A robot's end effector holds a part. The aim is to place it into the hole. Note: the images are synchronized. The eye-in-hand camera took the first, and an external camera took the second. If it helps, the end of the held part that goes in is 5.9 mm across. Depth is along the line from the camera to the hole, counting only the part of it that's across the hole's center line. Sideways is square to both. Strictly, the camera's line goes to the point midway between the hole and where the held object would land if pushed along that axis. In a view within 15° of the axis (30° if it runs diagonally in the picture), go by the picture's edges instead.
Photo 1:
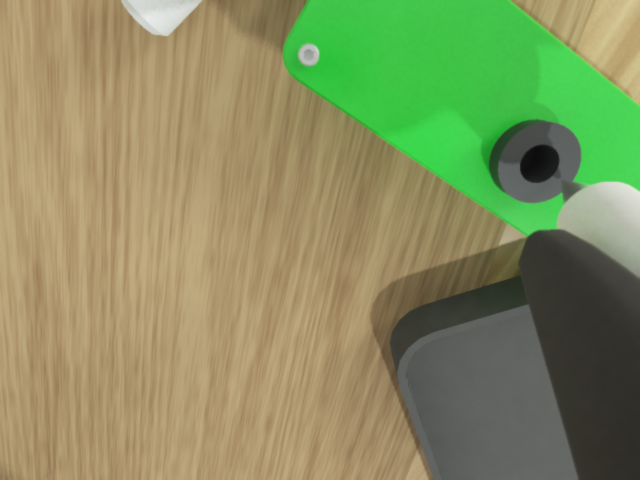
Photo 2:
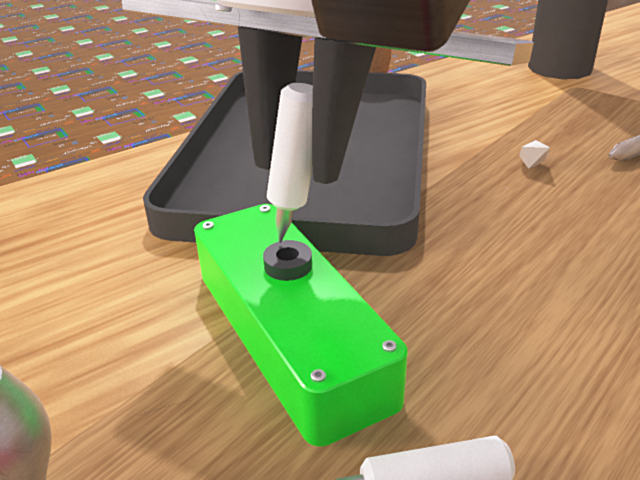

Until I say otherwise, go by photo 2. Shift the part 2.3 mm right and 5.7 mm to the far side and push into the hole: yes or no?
No. That move goes the wrong way. Swing the part's back end 10.9° left and 2.0° to the near side, pivoting on its tip. Shift the part 2.3 mm right and 5.7 mm to the near side. Then push it straight in.
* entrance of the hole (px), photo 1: (539, 164)
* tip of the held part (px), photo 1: (563, 181)
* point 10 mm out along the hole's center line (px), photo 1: (564, 174)
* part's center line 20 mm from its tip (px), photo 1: (605, 224)
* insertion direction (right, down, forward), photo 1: [0.01, -0.36, 0.93]
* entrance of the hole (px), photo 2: (287, 253)
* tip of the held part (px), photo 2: (280, 242)
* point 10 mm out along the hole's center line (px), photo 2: (285, 230)
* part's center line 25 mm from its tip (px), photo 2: (289, 179)
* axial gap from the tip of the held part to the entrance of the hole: 1.2 mm
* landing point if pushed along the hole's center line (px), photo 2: (280, 245)
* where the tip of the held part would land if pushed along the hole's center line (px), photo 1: (560, 180)
